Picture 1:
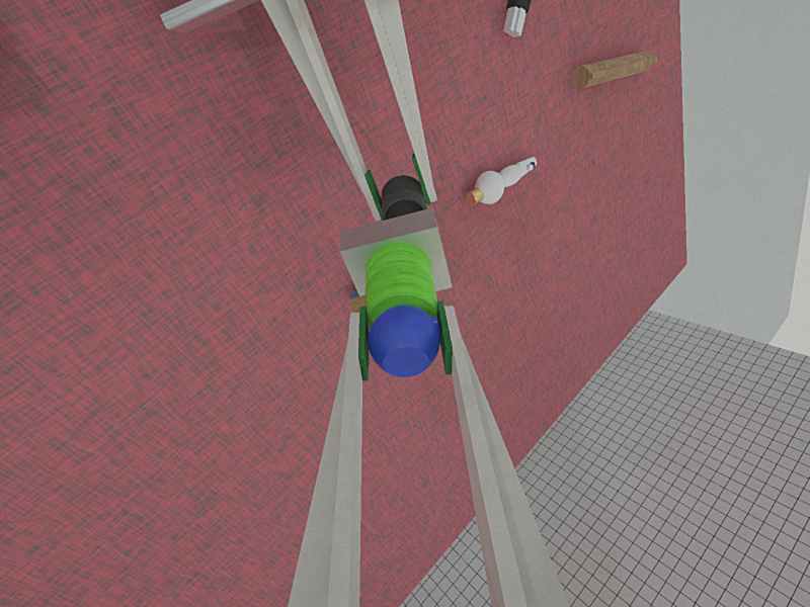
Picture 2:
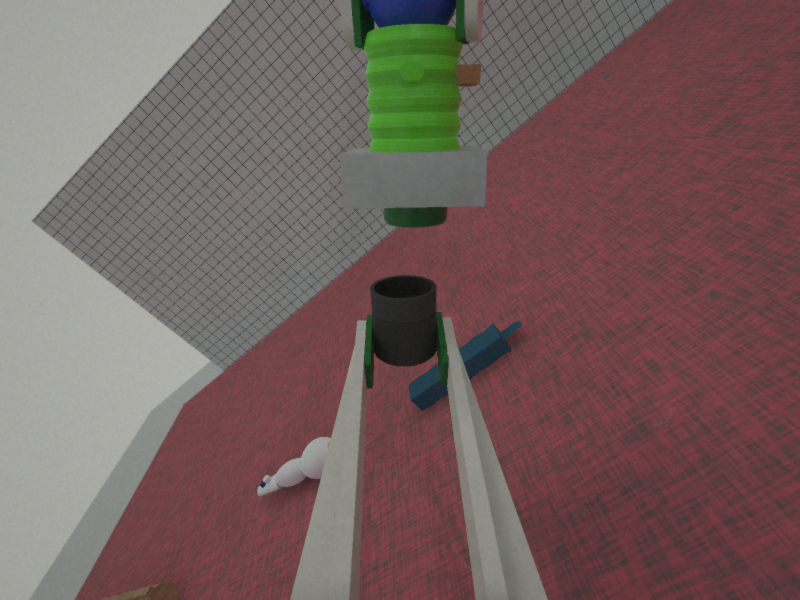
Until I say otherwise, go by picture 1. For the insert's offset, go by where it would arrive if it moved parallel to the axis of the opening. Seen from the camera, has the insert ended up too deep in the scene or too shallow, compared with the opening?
Too shallow

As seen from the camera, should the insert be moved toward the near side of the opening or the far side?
far

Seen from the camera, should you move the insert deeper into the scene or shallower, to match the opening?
Deeper

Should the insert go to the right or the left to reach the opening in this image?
The right

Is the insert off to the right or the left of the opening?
It's off to the left.

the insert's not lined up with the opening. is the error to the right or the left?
to the left

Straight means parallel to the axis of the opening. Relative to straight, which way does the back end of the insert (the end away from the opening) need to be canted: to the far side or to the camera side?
Camera side

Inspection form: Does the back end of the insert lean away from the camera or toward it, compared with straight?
The back end leans 2° away from the camera.
